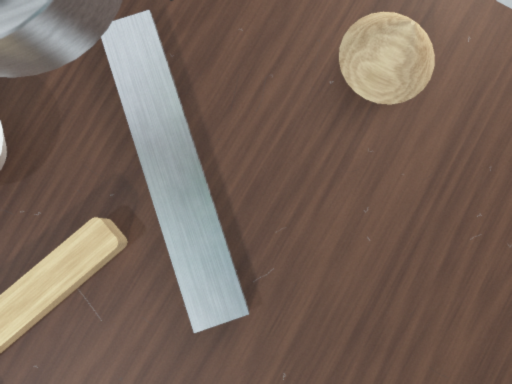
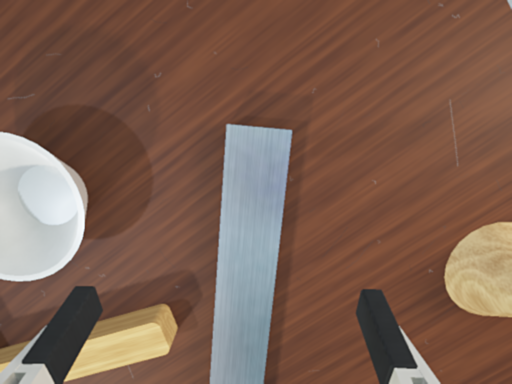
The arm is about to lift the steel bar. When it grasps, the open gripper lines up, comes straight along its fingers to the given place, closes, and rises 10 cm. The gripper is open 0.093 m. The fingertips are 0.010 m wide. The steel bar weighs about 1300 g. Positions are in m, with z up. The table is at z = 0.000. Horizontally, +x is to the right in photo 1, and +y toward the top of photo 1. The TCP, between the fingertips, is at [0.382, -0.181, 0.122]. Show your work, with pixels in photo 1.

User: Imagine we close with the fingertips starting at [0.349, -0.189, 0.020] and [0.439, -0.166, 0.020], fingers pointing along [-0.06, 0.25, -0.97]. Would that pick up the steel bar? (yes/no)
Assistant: Open fingertips: [92, 96] and [209, 68]
Their height above the table: 0.020 m
Way in: clear.
Between the pads: nothing. They close 0.004 m short of it.
Answer: no
